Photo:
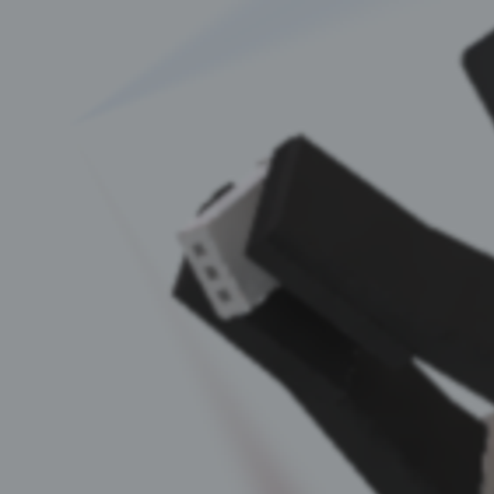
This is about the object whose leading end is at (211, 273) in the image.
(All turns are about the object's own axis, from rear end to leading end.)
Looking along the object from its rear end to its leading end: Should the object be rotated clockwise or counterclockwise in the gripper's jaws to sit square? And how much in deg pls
12.4 degrees clockwise
